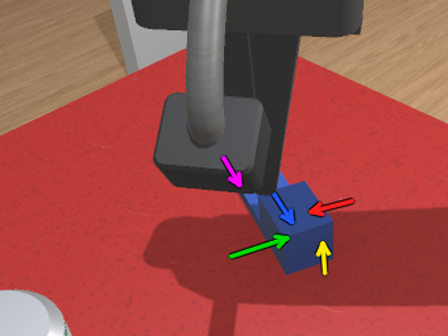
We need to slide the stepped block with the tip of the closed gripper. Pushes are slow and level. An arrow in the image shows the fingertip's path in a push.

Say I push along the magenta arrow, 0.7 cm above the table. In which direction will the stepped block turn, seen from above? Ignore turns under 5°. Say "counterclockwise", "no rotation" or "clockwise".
no rotation
